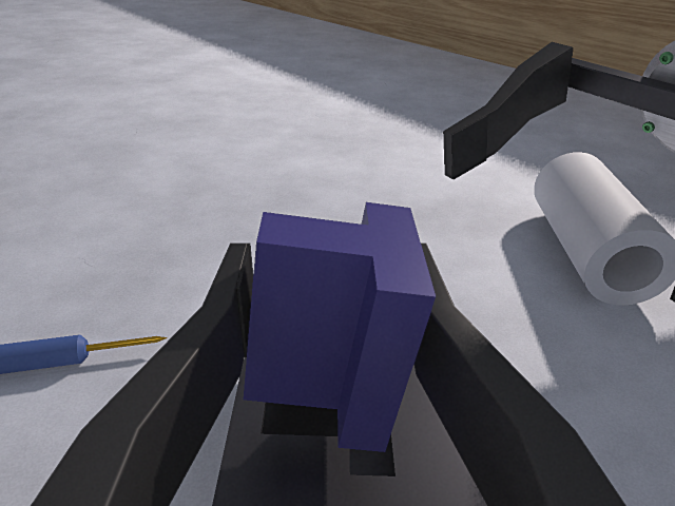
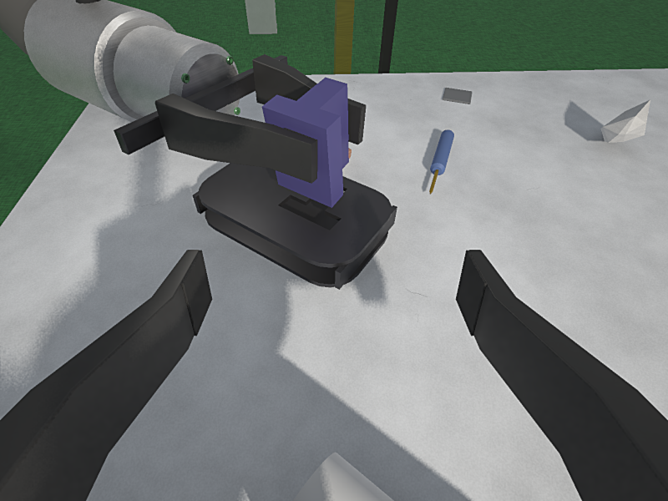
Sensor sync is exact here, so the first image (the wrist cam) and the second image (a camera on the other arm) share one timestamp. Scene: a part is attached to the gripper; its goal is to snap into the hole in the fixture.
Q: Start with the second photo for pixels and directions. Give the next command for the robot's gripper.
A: Swing the part's back end 4° to the right and 5° away from the viewer, pivoting on its lower end. Shift the part 0.7 mm to the left and 4.5 mm toward the viewer. Then push it straight in.
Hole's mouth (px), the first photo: (326, 416)
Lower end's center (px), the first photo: (313, 387)
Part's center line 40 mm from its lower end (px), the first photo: (335, 271)
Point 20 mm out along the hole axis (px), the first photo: (328, 368)
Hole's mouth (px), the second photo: (321, 200)
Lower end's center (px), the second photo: (322, 176)
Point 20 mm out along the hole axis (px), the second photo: (321, 173)
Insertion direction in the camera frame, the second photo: [-0.02, 0.68, 0.73]
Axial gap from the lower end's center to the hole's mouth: 14.4 mm
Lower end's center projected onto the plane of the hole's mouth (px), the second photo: (322, 195)
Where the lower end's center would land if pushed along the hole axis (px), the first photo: (312, 421)
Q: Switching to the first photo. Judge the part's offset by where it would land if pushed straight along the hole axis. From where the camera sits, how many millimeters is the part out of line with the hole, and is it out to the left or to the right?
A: 4.1 mm, to the left
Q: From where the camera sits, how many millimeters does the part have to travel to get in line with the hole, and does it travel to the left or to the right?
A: 4.1 mm, to the right
